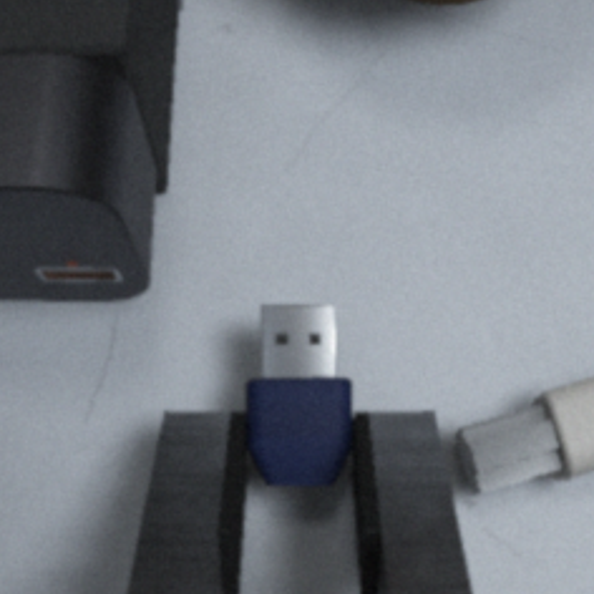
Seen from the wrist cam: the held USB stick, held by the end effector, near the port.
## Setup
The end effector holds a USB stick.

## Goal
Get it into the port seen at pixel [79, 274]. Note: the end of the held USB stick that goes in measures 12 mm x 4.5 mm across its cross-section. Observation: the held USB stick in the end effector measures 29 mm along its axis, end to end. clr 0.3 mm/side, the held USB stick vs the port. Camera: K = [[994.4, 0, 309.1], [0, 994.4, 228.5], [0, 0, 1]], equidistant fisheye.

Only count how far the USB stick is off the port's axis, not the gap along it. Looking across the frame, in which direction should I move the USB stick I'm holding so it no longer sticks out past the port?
To the left.

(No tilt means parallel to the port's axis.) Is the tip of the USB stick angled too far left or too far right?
Too far left

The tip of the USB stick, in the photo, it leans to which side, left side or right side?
left

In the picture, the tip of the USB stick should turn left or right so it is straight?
right

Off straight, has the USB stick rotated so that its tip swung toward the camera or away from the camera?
Toward the camera

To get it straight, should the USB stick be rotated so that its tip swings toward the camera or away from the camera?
Away from the camera
